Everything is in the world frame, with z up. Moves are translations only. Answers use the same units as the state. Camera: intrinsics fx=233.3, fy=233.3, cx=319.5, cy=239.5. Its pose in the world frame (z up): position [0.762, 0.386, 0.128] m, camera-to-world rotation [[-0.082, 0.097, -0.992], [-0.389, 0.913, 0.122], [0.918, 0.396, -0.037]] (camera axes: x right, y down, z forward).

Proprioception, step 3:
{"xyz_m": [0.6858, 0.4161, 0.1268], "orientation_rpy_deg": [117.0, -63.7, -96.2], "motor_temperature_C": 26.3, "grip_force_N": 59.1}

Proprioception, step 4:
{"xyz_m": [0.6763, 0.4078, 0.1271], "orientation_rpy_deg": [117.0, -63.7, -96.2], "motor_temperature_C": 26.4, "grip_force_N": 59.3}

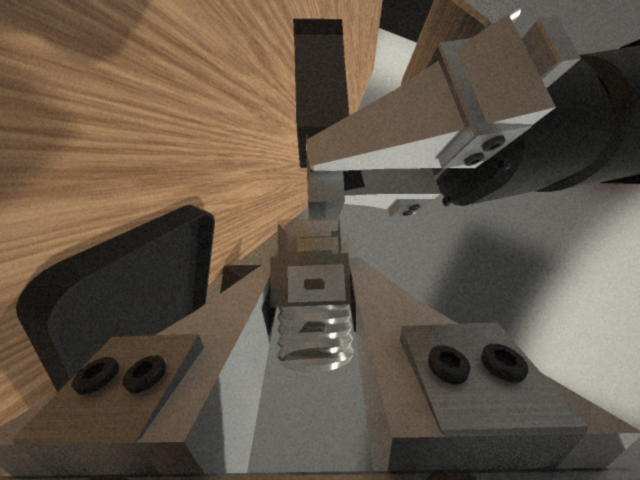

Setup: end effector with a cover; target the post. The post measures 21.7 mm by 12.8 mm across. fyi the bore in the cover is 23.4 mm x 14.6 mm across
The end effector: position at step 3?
[0.6858, 0.4161, 0.1268]
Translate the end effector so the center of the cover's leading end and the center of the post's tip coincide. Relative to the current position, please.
[-0.0024, -0.0081, 0.0018]
